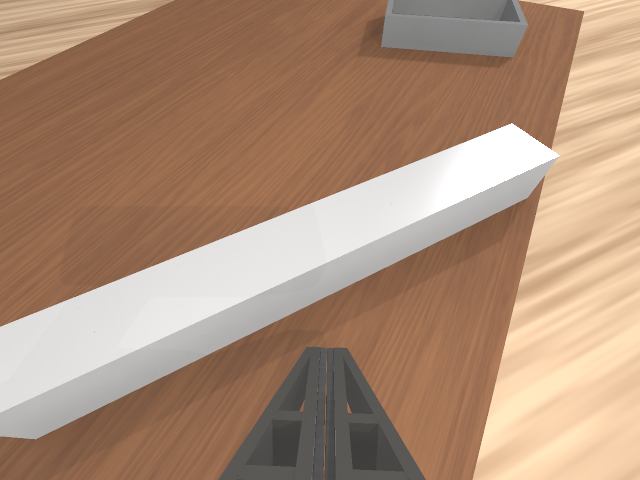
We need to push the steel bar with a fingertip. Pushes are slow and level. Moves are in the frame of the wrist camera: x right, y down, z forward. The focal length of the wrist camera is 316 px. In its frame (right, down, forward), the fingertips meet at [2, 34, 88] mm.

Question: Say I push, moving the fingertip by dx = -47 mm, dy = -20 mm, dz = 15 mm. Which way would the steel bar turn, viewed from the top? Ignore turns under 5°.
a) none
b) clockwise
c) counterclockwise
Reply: b
